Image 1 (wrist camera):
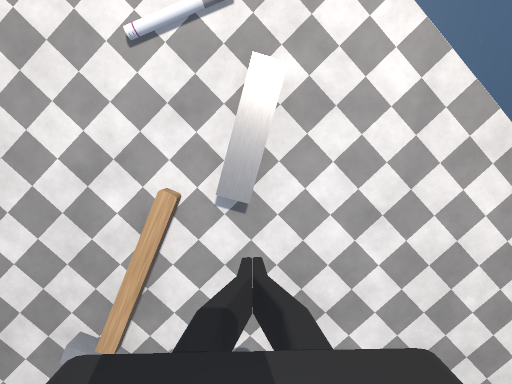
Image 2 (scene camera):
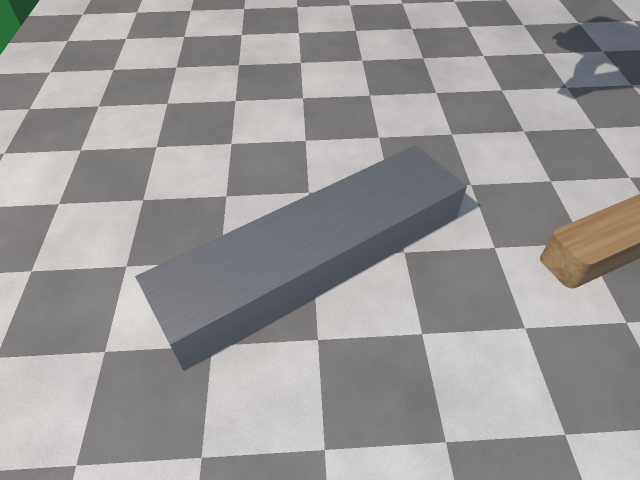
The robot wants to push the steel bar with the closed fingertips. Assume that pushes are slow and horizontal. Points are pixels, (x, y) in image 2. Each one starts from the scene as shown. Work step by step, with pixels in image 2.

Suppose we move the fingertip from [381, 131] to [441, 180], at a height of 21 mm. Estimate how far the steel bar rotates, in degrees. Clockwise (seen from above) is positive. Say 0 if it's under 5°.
Center of mass: [314, 243]
Looking along the push, its line passes 86 mm left of the center of mass.
Pushing on the left turns it clockwise.
Answer: 18

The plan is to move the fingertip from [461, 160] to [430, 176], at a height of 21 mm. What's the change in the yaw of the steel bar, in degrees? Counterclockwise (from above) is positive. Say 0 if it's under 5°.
Center of mass: [314, 243]
The line of the push goes through the center of mass.
That leaves almost no lever to turn it.
Answer: 0

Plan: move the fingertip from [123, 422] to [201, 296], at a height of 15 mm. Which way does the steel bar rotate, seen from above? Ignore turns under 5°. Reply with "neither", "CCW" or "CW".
Center of mass: [314, 243]
Looking along the push, its line passes 41 mm left of the center of mass.
Pushing on the left turns it clockwise.
Answer: CW

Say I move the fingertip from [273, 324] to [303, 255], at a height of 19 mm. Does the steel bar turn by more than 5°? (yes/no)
Center of mass: [314, 243]
Looking along the push, its line passes 1 mm left of the center of mass.
The fingertip meets that side 51° from head-on, so it slides along it, and the force ends up left of the center of mass.
That turns it clockwise.
Answer: yes

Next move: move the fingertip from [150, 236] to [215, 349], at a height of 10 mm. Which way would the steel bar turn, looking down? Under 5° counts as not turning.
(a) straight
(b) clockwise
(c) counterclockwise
Center of mass: [314, 243]
Looking along the push, its line passes 73 mm right of the center of mass.
Pushing on the right turns it counterclockwise.
Answer: c

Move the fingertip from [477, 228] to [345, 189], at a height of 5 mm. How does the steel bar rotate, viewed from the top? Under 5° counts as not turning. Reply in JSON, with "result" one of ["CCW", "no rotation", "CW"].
Center of mass: [314, 243]
Looking along the push, its line passes 54 mm right of the center of mass.
Pushing on the right turns it counterclockwise.
Answer: {"result": "CCW"}
